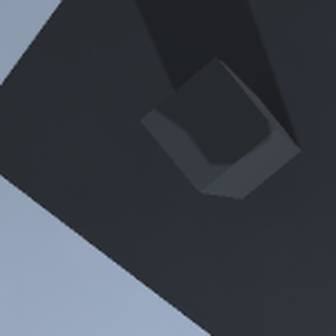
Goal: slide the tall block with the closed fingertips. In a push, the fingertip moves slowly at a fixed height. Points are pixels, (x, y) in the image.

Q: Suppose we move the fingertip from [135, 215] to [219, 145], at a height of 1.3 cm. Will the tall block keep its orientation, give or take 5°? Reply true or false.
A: false
